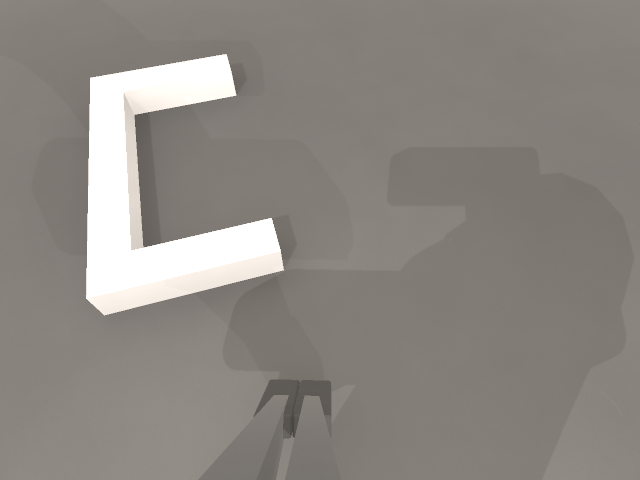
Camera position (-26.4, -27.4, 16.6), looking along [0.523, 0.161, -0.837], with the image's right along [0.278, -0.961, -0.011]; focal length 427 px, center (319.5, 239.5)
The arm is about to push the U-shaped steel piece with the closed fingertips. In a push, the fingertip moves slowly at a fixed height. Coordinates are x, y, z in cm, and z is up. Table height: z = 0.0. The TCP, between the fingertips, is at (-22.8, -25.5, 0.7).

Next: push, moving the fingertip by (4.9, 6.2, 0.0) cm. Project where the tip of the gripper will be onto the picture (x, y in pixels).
(200, 241)

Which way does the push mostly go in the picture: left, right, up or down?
up

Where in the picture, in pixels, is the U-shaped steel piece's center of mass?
(151, 167)

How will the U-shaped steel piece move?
It slides along with almost no turn.
